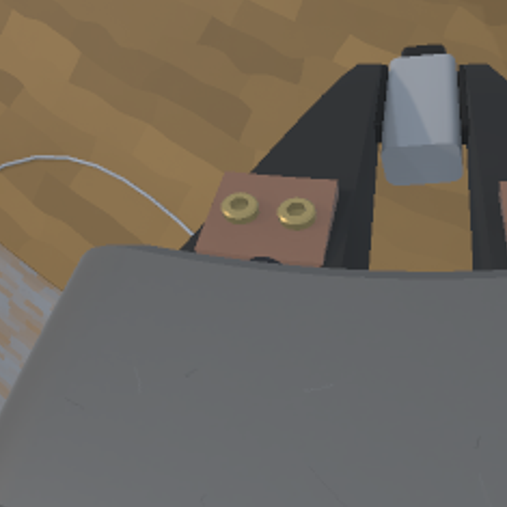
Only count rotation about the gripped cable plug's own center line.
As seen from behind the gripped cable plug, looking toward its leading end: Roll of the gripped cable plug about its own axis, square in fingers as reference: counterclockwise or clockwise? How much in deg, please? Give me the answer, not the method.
Counterclockwise, 7°
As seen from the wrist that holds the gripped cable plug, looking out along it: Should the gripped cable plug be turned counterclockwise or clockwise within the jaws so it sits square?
Clockwise
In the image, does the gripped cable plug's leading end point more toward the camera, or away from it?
Away
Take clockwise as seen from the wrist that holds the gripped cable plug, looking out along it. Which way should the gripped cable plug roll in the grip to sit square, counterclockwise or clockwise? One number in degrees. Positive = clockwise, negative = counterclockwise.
7
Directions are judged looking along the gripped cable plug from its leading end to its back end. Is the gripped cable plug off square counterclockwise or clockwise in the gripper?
Clockwise
